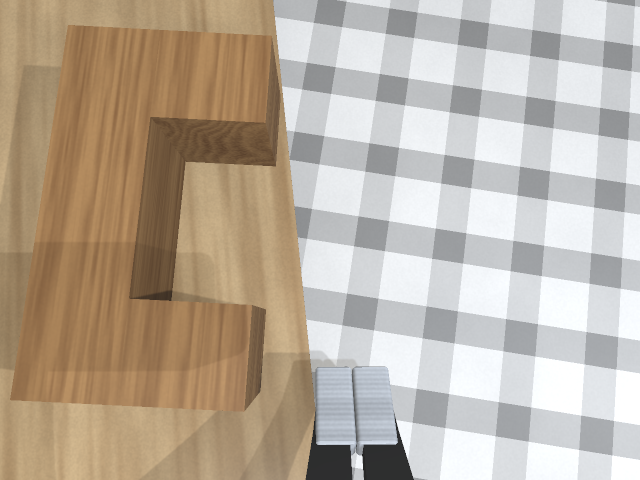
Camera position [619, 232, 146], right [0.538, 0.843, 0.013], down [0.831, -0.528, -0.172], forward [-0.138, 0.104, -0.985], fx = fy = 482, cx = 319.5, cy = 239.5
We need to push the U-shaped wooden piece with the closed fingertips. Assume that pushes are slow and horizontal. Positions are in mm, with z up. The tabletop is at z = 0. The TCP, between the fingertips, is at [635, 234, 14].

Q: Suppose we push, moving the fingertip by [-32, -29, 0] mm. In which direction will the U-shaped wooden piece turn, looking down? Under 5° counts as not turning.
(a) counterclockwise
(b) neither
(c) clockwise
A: c

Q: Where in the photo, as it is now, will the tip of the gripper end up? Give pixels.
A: [195, 331]

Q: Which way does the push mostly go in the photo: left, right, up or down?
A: left

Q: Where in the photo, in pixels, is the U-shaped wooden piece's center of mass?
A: [154, 219]

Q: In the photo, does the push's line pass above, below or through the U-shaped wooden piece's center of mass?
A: Below it
